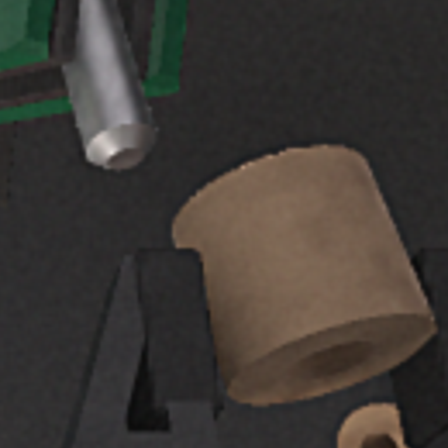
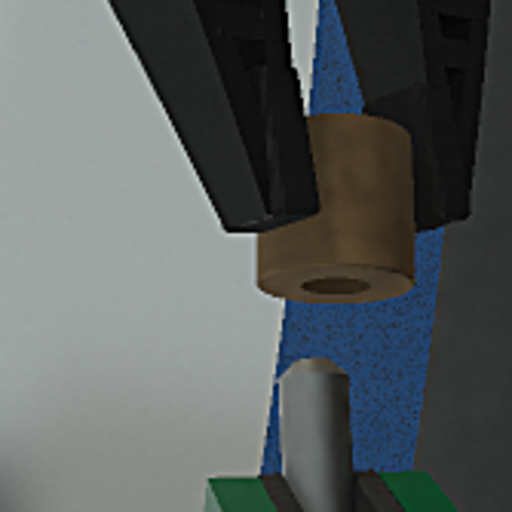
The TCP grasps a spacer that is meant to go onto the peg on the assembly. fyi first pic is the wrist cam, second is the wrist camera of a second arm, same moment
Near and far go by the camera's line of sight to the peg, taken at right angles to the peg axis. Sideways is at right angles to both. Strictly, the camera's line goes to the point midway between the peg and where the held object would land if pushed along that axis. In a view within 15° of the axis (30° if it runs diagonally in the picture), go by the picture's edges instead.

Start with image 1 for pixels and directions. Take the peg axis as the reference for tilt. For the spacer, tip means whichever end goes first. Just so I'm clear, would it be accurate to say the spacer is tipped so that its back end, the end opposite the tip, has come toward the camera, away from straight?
No

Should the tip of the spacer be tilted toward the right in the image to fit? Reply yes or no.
yes

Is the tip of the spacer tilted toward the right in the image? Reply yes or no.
no

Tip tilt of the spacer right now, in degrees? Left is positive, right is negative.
+2°

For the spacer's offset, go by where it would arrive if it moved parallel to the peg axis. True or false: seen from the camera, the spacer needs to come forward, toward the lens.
False

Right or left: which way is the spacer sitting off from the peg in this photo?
right
